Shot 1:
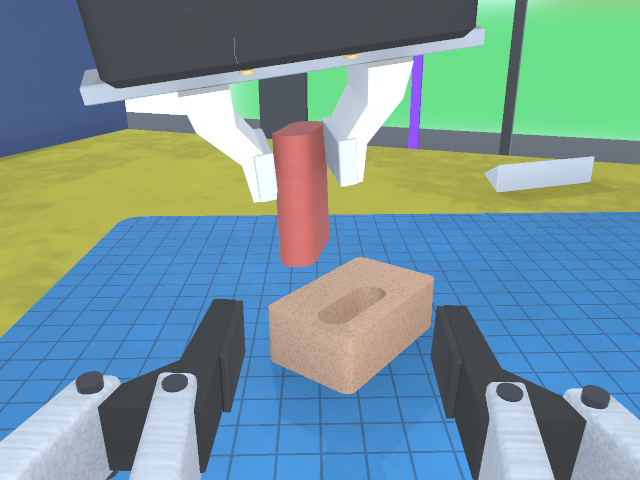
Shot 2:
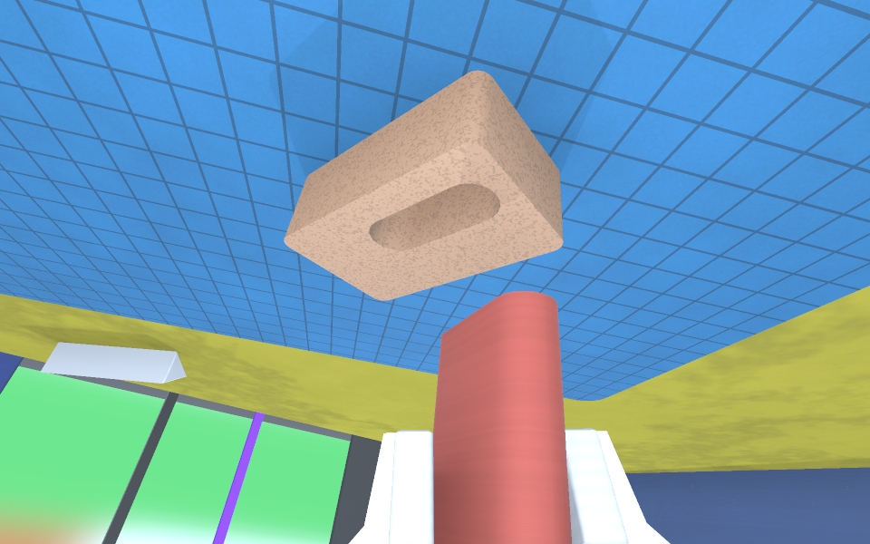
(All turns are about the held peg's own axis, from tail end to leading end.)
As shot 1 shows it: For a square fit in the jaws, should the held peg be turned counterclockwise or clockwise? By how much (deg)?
Counterclockwise, 25°
